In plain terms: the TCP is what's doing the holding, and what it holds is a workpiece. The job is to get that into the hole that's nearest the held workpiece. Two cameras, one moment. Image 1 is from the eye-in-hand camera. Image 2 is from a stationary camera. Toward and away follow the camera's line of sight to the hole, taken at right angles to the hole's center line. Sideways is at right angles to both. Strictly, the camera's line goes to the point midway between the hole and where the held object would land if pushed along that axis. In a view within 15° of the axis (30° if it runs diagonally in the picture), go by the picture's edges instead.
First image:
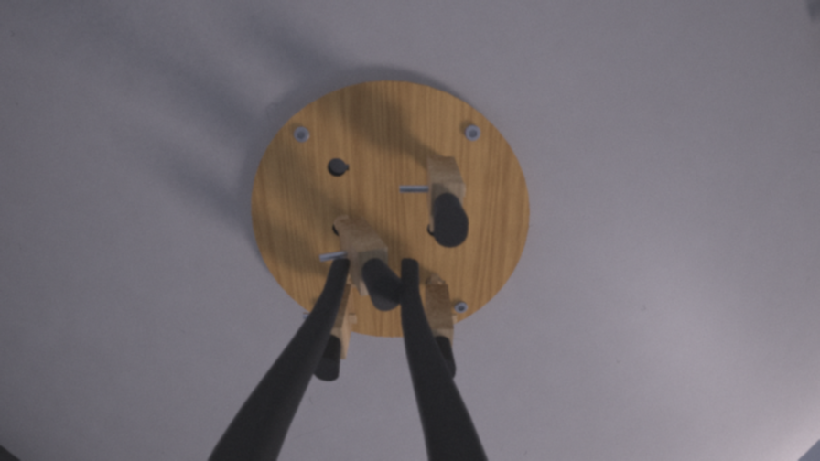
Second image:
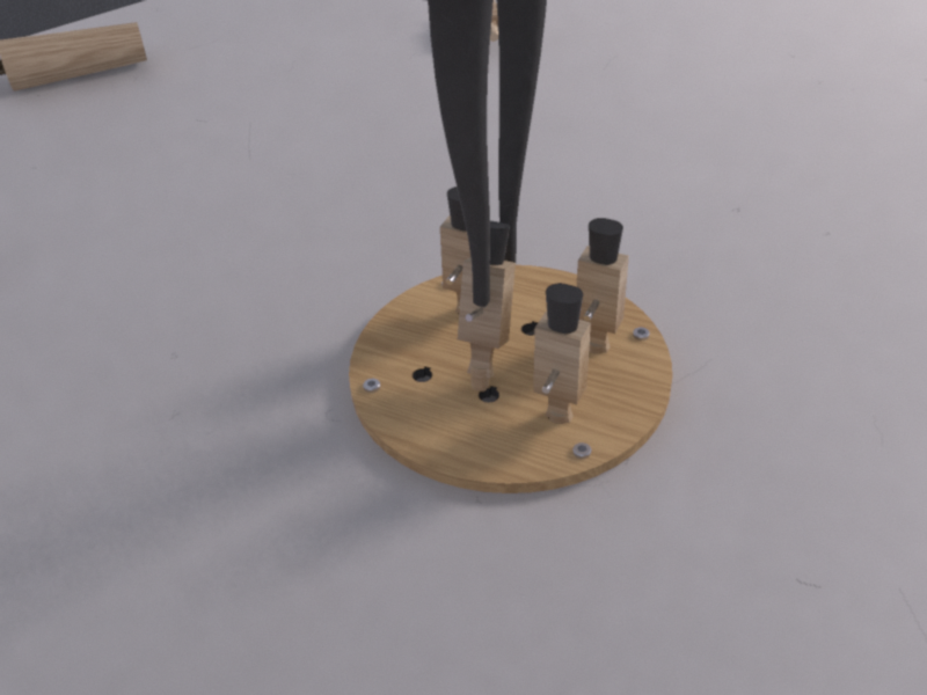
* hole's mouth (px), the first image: (341, 228)
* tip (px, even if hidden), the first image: (341, 221)
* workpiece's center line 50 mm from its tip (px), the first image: (377, 277)
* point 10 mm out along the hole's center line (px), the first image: (337, 239)
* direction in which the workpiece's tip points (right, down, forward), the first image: [-0.36, -0.35, 0.86]
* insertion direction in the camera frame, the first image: [0.00, -0.44, 0.90]
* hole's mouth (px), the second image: (488, 395)
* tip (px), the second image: (479, 388)
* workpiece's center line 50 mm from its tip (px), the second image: (490, 253)
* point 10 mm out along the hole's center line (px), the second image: (488, 374)
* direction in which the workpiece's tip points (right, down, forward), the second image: [-0.07, 0.93, 0.35]
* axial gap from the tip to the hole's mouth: 1.4 mm
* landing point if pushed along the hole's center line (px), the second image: (479, 391)
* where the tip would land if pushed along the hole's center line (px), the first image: (341, 220)

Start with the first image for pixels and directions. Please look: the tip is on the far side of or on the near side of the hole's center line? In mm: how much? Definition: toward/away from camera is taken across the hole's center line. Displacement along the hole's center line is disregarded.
near side, 3.9 mm

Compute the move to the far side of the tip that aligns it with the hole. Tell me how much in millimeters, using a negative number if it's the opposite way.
3.9

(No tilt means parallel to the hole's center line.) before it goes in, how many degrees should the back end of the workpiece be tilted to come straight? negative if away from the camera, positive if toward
-11.8°

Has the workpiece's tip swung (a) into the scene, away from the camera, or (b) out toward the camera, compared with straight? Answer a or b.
a

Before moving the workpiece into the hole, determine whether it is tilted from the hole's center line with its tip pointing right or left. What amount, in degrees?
left, 18.4 degrees

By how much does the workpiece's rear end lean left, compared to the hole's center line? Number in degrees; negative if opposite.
-18.4
